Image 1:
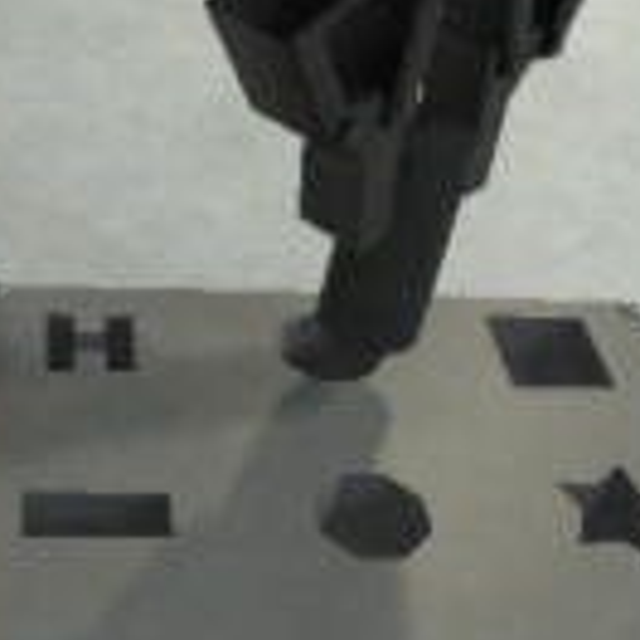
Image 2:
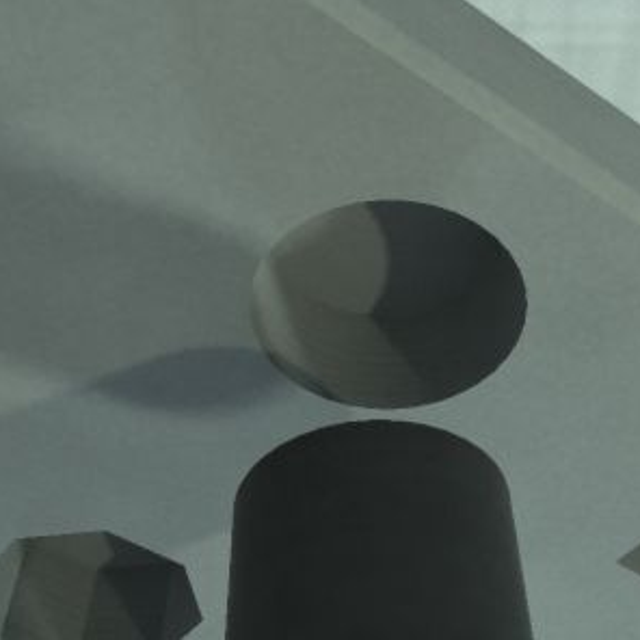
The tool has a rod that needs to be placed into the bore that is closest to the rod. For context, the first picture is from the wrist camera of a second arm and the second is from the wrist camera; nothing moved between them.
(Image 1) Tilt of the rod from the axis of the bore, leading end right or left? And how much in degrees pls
3° left
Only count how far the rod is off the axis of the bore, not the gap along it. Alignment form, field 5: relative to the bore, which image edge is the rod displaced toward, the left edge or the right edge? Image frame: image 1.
Right edge
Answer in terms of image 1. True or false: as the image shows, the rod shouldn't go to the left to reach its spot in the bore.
False
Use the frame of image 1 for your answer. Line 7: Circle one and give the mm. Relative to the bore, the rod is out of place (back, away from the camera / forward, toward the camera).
Forward, toward the camera, 6.8 mm
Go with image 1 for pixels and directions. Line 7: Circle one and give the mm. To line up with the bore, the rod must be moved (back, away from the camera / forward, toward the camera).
Back, away from the camera, 6.8 mm
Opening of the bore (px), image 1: (329, 346)
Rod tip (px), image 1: (367, 321)
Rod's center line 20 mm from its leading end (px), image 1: (389, 244)
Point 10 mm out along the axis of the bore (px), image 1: (336, 311)
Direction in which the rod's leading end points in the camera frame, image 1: [-0.10, 0.78, 0.62]
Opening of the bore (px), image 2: (388, 311)
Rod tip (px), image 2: (372, 512)
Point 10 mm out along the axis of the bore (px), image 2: (389, 393)
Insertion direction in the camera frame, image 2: [-0.01, -0.54, 0.84]
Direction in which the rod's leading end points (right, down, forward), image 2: [-0.05, -0.58, 0.81]
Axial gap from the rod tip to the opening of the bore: 14.1 mm
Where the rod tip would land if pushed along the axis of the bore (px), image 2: (372, 389)
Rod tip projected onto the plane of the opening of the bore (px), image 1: (356, 371)
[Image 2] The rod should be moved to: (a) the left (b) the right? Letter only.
b
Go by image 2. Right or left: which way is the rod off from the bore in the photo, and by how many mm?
Left, 1.5 mm
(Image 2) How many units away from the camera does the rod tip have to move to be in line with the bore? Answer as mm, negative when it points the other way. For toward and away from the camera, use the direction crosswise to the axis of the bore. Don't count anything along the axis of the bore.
-9.8
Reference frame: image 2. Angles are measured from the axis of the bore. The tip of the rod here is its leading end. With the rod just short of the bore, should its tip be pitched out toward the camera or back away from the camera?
Back away from the camera
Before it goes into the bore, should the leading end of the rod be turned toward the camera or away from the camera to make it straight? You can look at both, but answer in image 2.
away
